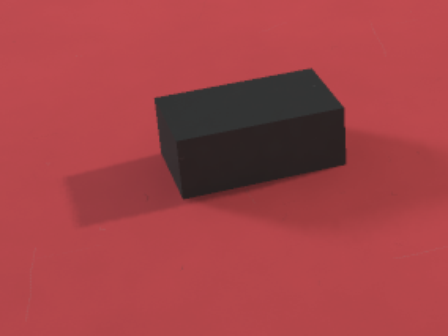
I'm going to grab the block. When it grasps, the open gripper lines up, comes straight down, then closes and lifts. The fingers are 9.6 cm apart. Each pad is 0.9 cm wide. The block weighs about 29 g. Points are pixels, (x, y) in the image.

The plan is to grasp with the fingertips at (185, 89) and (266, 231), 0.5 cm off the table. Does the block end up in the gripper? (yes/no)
yes
